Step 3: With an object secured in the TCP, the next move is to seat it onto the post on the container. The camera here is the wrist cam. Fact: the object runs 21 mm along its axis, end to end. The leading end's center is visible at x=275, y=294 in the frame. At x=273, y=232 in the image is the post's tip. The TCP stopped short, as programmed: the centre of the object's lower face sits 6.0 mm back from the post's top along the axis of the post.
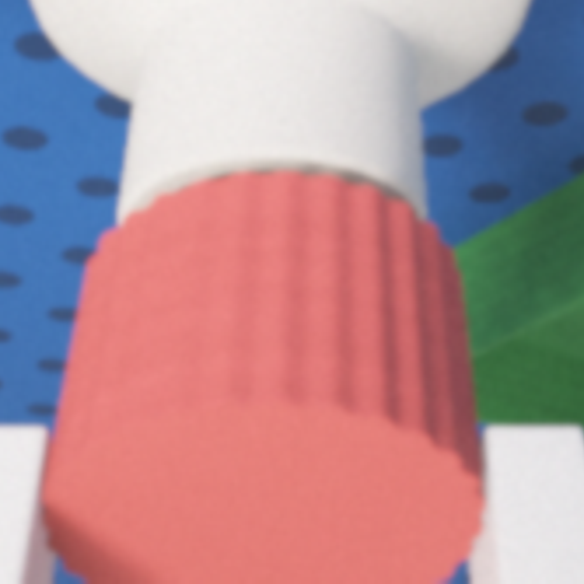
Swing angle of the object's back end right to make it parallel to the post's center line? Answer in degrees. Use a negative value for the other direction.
0

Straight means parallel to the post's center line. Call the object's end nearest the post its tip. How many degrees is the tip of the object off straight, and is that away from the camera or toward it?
10°, away from the camera

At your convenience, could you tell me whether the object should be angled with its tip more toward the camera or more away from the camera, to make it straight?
Toward

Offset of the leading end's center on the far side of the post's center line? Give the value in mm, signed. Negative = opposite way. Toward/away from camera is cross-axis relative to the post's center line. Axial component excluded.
+0.9

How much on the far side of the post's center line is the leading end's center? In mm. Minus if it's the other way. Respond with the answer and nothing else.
+0.9

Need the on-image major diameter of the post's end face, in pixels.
296 px

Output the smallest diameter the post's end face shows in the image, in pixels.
138 px

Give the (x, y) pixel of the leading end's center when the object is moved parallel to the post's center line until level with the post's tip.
x=277, y=236
